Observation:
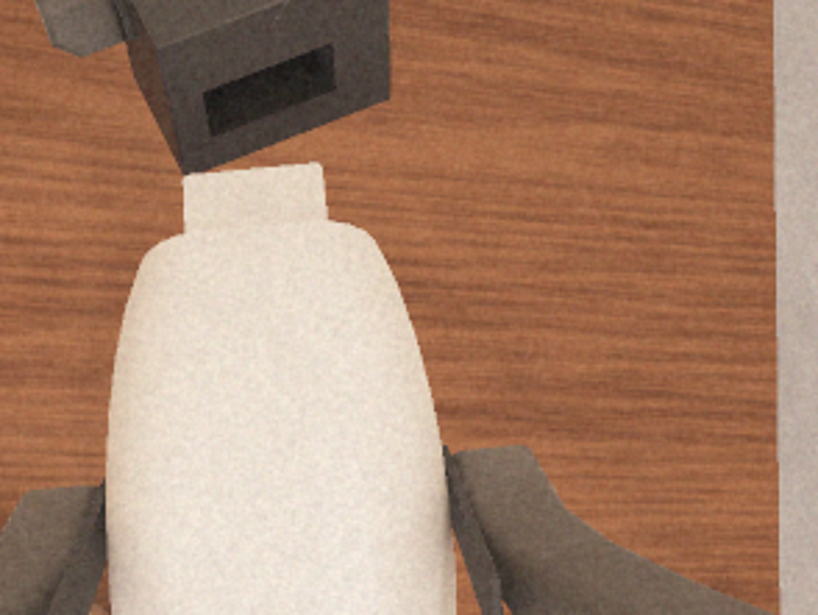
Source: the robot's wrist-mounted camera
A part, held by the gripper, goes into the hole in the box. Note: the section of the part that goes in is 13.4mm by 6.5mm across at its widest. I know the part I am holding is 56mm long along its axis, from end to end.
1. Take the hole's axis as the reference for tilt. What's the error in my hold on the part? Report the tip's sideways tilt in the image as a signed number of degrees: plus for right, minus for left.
19°
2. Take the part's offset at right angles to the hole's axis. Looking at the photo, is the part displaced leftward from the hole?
Yes
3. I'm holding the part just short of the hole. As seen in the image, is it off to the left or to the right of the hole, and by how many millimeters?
To the left, 6.1 mm
